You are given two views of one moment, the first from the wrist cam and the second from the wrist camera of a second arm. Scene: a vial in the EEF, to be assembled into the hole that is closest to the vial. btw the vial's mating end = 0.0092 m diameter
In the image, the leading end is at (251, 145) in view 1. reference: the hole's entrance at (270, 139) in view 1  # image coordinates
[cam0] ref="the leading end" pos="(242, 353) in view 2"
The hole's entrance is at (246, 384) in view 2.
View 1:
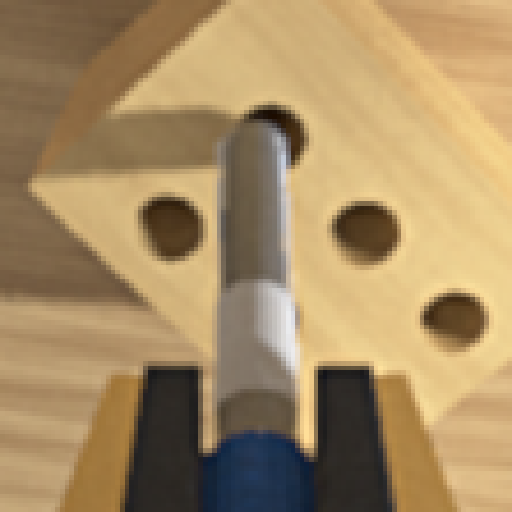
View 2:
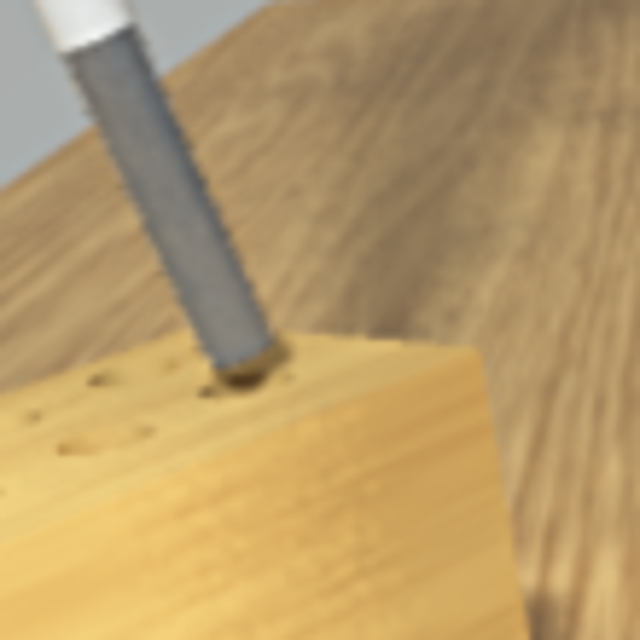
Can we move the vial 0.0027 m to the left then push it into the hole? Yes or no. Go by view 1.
No. That move goes the wrong way. Tilt the vial's back end 12° nearer to the camera, pivoting on its leading end. Shift the vial 0.0027 m to the right. Then slide it straight in.
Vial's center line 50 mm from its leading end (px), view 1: (255, 381)
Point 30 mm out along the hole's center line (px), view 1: (272, 217)
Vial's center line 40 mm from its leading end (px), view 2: (86, 13)
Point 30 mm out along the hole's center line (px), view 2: (190, 117)
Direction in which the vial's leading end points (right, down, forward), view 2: [0.34, 0.85, 0.40]
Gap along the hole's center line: 0.0030 m
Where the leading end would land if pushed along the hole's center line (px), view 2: (248, 378)
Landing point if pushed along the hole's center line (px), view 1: (251, 138)
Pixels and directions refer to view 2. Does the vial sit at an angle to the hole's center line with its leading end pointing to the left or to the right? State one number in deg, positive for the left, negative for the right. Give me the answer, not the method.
-12
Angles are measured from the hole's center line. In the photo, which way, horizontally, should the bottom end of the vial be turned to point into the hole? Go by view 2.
Left
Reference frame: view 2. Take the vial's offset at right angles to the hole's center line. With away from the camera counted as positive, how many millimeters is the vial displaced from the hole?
2.7 mm
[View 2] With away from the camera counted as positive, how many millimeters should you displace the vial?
-2.7 mm
